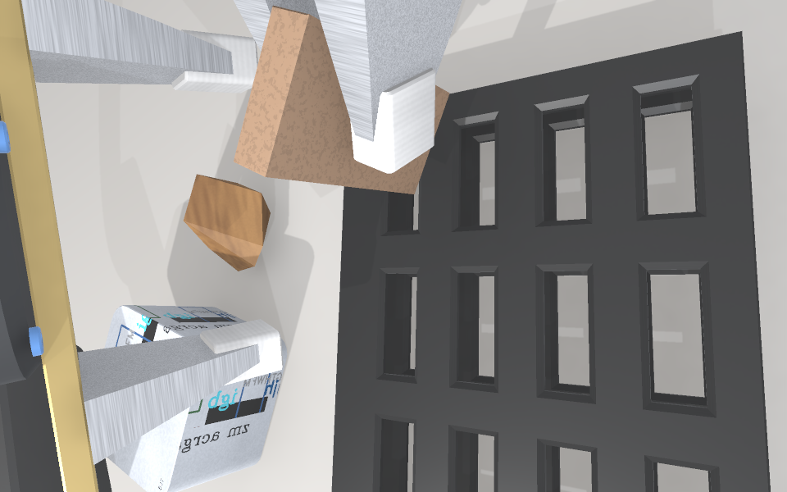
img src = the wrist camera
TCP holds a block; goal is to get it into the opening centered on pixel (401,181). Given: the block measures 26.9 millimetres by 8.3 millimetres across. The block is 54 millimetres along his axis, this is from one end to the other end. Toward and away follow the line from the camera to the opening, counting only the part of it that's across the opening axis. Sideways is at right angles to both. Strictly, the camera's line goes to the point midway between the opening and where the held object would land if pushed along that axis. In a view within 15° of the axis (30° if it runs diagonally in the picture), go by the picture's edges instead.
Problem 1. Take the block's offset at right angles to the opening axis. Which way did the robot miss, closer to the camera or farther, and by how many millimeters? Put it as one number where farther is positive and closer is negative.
-6.6 mm
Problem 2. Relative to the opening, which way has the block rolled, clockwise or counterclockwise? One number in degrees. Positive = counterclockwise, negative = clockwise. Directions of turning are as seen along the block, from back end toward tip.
-25
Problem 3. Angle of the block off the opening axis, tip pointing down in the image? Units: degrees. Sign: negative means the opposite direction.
-8
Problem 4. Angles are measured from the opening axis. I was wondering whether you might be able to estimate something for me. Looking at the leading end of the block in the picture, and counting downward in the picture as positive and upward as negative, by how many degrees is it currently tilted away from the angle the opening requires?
-8°
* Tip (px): (418, 140)
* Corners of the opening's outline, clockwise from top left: (387, 136), (417, 131), (415, 229), (384, 231)
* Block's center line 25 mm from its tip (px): (365, 123)
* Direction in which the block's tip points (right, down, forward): [0.51, -0.04, 0.86]
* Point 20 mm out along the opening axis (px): (363, 163)
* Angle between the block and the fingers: 58°
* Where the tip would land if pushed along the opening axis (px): (438, 153)
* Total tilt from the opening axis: 9°
